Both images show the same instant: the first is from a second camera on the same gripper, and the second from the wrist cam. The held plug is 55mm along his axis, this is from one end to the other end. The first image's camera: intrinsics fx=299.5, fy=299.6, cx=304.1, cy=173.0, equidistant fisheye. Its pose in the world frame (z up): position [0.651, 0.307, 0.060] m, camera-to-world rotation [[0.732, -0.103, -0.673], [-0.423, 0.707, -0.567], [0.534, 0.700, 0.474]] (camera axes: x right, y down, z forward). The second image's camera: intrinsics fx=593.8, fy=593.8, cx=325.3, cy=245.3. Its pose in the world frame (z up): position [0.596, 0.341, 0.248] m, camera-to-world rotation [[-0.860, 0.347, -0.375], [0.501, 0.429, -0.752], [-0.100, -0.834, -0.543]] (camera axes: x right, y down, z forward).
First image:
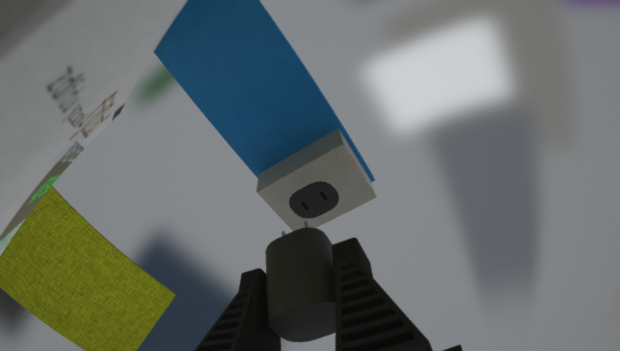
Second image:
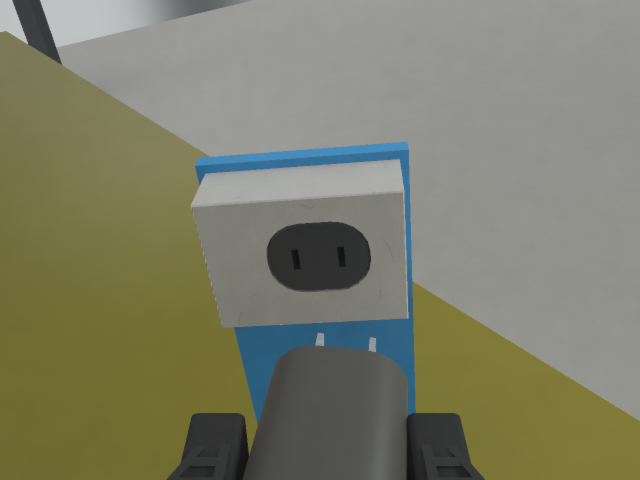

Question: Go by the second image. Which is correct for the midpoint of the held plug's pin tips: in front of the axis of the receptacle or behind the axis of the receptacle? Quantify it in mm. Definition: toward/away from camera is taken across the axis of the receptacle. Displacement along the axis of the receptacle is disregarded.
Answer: behind, 6.8 mm
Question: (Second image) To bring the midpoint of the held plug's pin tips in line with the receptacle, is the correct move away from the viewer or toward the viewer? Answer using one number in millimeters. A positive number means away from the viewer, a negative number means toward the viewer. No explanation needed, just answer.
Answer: -6.8
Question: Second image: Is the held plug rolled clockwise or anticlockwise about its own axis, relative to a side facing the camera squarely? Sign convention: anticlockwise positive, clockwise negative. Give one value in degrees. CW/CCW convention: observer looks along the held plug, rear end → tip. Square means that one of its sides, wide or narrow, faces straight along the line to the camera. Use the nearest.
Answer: 5.1
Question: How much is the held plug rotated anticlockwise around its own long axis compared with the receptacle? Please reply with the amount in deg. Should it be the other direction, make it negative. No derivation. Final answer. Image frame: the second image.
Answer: -5.8
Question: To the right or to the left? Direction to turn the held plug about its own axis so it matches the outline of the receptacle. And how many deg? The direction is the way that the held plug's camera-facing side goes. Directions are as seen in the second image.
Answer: left, 5.8°
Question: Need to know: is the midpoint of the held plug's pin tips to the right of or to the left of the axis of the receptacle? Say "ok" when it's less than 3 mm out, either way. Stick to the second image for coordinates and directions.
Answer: right
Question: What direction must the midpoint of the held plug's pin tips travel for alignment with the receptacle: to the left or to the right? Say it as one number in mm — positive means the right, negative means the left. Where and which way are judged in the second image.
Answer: -8.4
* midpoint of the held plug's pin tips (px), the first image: (296, 229)
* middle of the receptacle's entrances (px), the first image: (314, 200)
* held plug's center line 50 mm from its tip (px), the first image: (309, 313)
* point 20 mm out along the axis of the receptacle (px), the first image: (316, 224)
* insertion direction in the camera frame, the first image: [-0.04, -0.54, 0.84]
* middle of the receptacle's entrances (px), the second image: (318, 258)
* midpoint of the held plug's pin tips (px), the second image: (346, 344)
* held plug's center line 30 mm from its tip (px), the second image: (332, 443)
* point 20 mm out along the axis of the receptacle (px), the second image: (314, 303)
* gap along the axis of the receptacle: 26.6 mm
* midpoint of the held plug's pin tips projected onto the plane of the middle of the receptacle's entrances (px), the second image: (347, 279)
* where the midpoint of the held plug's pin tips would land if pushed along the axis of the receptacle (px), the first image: (295, 197)
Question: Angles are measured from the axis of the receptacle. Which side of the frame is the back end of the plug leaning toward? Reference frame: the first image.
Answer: Right
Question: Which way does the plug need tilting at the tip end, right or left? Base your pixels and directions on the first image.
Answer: Right
